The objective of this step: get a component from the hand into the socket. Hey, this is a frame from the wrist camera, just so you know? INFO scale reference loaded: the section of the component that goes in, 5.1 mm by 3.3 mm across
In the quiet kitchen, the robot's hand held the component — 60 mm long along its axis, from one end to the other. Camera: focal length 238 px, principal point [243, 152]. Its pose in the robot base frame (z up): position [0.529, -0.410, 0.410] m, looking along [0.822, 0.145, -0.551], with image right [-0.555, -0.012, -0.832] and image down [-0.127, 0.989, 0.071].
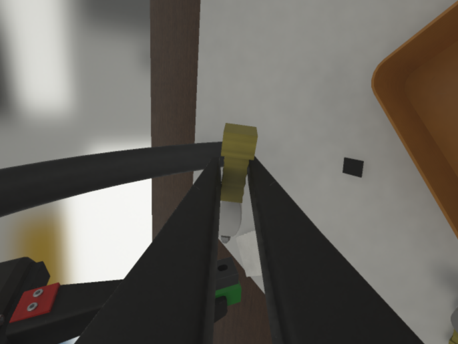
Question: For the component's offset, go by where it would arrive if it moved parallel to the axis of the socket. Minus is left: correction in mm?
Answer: -0.9 mm
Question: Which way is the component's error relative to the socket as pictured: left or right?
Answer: Right
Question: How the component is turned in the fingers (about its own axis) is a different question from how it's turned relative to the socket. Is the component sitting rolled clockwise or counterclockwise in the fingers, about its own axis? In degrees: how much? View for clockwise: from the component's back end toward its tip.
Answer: Can't tell exactly from this view: probably between 26° clockwise and 6° counterclockwise. I'd look again from closer, or from another side.
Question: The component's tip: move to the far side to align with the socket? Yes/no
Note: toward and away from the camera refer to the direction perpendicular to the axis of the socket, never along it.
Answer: yes
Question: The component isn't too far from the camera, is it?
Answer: No, it isn't.
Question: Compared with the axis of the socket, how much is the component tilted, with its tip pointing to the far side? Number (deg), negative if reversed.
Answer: 1
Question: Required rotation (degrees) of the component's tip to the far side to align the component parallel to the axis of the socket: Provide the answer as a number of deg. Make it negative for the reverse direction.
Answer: -1
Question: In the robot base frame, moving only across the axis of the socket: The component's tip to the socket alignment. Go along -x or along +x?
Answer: +x
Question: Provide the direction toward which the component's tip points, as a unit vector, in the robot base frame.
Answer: [0.29, 0.95, -0.04]
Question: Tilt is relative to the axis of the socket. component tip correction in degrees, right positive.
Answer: 6
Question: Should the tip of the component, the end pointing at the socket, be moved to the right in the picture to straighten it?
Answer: Yes
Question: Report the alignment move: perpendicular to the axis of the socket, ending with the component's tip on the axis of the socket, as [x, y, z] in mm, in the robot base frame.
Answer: [7.4, -2.1, -3.2]
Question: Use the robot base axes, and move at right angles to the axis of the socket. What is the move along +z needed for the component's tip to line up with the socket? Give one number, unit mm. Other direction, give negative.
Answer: -3.2
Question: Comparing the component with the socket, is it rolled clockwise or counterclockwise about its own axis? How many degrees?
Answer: Can't tell exactly from this view: probably between 26° clockwise and 6° counterclockwise. A closer look or another angle would help.
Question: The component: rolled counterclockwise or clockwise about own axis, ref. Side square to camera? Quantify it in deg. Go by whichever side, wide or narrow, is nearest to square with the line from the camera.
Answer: Unclear from this view: probably between 9° clockwise and 23° counterclockwise. I'd look again from closer, or from another side.
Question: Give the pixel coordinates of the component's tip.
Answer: [224, 242]
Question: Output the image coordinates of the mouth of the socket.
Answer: [222, 267]
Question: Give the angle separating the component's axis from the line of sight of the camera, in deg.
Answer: 45°
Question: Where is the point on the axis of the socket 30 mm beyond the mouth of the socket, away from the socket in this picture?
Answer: [223, 226]
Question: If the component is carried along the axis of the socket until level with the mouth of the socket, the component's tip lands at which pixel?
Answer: [224, 280]
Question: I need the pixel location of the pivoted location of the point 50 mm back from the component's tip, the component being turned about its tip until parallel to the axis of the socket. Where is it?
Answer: [226, 150]
